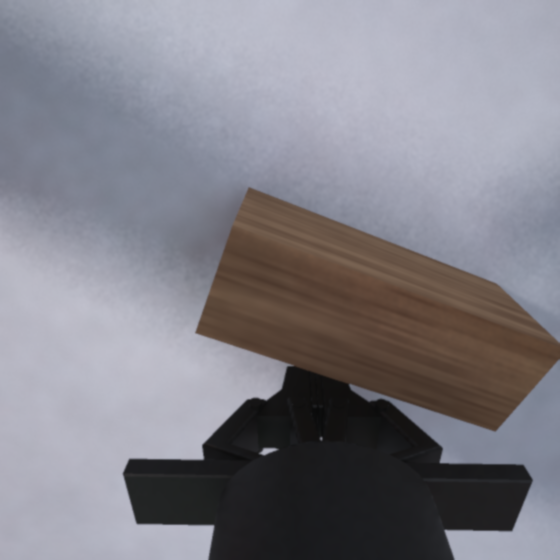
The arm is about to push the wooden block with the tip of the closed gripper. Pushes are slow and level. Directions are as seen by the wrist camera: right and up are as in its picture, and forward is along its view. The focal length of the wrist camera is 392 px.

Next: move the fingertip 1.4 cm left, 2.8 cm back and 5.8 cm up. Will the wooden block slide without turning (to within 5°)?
No
